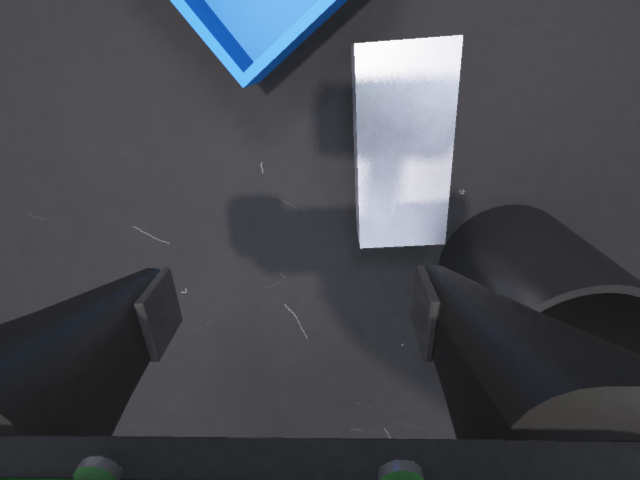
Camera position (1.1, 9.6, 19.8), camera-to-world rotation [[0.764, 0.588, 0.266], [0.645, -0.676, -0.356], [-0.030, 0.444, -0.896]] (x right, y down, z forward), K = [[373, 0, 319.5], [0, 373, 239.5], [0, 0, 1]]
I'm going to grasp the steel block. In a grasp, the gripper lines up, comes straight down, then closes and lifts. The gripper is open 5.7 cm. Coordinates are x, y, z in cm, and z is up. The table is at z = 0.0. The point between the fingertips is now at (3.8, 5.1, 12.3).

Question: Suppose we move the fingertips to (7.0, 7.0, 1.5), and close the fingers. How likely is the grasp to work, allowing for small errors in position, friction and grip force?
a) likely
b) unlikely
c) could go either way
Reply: c

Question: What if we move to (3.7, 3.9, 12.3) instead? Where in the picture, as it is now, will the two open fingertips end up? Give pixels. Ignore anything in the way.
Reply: (151, 321) and (375, 320)

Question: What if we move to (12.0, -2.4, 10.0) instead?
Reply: (274, 476) and (407, 478)

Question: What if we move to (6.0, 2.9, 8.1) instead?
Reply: (239, 297) and (389, 296)

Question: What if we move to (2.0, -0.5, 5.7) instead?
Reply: (135, 264) and (263, 263)

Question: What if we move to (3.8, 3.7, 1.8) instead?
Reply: (240, 192) and (352, 190)

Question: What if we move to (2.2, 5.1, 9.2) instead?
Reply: (170, 206) and (354, 203)

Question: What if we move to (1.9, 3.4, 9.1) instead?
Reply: (137, 236) and (313, 234)
